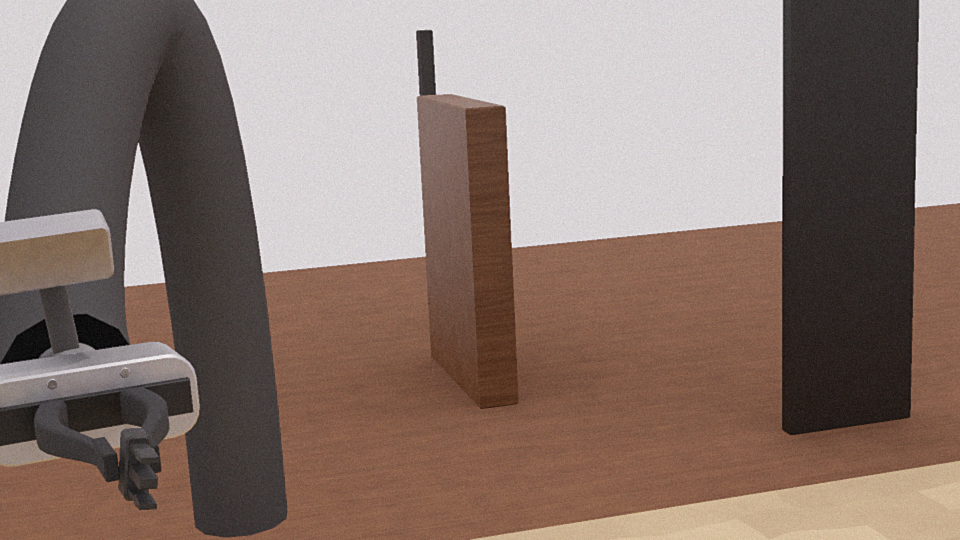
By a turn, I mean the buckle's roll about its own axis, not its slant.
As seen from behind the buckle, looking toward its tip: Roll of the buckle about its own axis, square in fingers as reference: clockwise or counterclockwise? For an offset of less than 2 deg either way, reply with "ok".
counterclockwise

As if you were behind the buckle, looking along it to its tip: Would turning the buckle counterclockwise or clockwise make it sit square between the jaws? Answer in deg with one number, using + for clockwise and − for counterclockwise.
9
